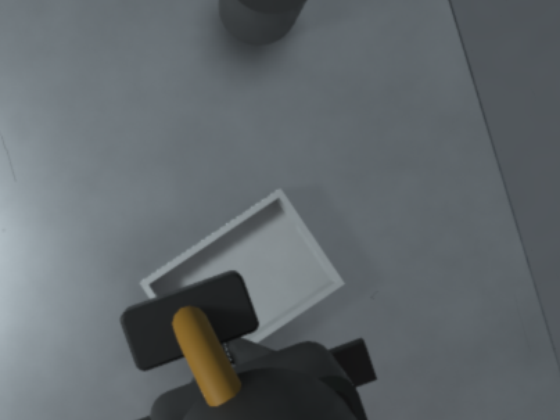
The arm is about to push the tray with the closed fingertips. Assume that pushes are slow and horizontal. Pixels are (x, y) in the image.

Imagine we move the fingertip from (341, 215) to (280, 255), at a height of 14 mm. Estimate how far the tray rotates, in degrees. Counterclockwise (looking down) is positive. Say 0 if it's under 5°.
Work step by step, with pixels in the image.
In the image, it goes mostly left.
The center of mass is at (240, 282).
The push's line passes through the center of mass.
Pushing left, through the center of mass, slides it with almost no turn.
Answer: 0
